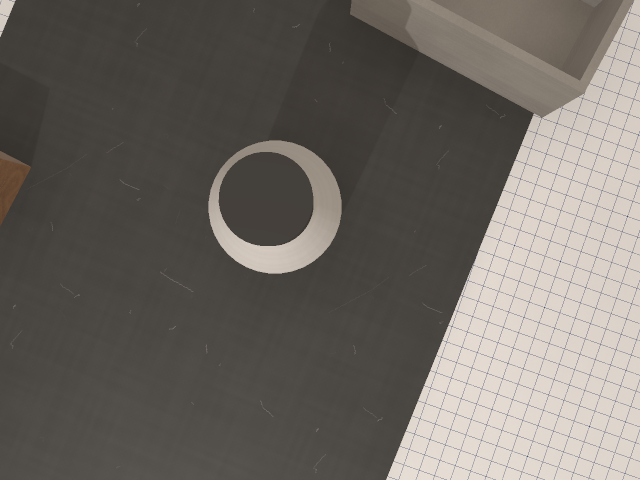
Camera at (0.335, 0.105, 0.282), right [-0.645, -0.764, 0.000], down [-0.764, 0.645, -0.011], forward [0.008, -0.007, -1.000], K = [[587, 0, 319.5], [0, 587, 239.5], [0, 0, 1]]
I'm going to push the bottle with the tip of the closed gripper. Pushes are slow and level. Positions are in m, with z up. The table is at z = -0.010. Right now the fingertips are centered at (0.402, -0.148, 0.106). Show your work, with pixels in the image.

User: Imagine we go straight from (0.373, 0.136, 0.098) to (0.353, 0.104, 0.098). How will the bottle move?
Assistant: Center of mass: (281, 212)
Path: (165, 216) to (284, 199)
The push is 0.108 m up, and the edge of the base is 0.024 m past the center of mass.
Tipping takes table friction over about 0.2, and most tables have more.
Answer: It starts to tip over.
